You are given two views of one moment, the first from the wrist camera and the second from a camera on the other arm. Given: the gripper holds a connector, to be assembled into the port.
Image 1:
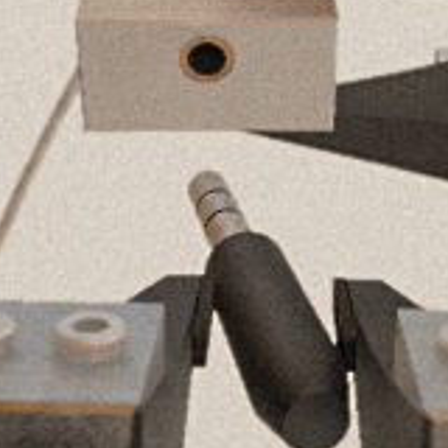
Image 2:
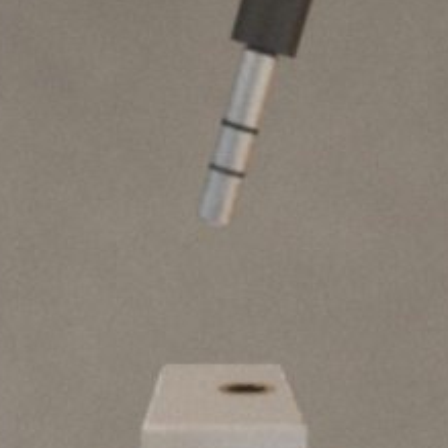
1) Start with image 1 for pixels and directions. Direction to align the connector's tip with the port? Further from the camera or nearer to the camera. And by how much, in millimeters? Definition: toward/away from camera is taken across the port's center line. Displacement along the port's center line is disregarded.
6.2 mm nearer
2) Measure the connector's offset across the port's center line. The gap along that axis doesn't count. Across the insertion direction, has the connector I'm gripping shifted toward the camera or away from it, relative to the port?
It has shifted away from the camera.
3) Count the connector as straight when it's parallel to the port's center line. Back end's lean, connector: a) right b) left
a
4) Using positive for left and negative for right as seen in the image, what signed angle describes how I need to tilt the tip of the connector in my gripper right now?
-10°
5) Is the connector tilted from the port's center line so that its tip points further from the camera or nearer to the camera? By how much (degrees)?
16° further
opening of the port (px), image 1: (206, 59)
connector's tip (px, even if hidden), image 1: (206, 186)
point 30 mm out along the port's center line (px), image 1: (206, 159)
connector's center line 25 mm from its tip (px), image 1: (237, 254)
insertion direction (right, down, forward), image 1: [-0.06, -0.50, 0.87]
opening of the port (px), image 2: (247, 388)
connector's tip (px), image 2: (212, 222)
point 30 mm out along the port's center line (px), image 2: (248, 215)
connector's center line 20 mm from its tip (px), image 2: (245, 108)
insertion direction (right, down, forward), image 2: [-0.01, 1.00, 0.05]
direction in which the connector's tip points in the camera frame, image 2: [-0.28, 0.94, 0.22]
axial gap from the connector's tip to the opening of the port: 28.6 mm
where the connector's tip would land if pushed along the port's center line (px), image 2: (211, 388)
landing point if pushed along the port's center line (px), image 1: (206, 88)
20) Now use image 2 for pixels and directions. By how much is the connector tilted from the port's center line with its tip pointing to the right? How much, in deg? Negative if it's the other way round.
-16
